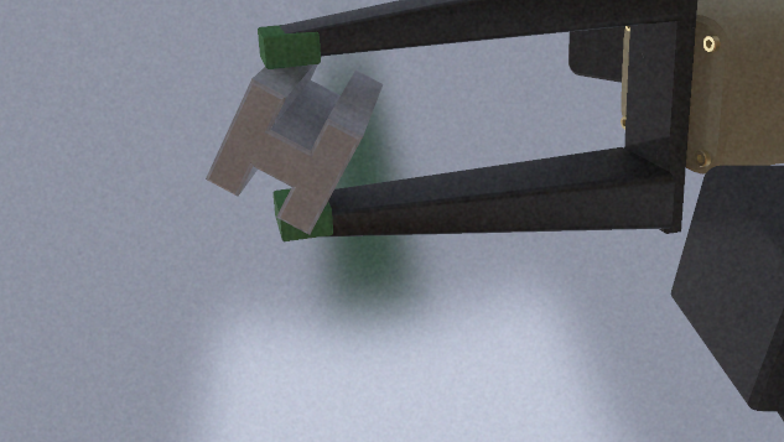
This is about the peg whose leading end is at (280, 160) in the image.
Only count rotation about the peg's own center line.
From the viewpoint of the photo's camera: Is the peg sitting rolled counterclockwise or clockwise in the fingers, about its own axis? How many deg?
Clockwise, 30°
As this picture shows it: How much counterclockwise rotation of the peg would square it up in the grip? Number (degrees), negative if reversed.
30
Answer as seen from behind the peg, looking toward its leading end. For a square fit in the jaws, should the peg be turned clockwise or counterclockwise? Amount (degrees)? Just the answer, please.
Clockwise, 30°
